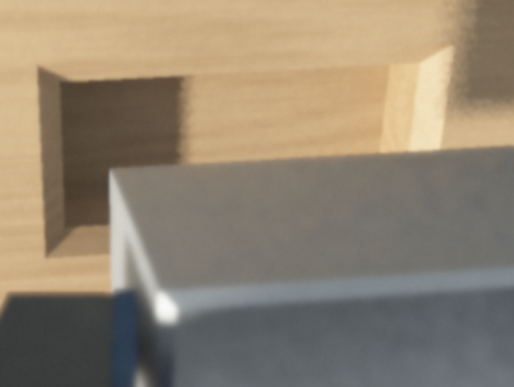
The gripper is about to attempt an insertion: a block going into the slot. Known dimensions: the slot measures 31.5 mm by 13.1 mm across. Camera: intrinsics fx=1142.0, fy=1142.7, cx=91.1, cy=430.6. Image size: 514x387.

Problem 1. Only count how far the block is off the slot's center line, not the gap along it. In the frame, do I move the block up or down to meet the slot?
down
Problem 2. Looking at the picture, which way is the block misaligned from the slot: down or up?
Up
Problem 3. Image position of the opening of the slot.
[244, 154]
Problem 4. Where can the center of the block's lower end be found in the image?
[306, 223]
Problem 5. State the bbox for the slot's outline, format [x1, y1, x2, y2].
[61, 68, 428, 236]
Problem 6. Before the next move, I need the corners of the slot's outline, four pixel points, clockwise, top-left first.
[61, 88], [428, 68], [409, 214], [66, 236]
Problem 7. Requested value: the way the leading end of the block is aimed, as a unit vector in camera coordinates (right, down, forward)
[-0.12, -0.52, 0.84]
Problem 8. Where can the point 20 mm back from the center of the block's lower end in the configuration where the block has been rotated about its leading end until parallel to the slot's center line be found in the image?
[402, 351]
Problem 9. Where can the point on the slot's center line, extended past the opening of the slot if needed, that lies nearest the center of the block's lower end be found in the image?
[305, 238]
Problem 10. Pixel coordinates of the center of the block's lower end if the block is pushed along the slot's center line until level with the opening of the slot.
[245, 141]
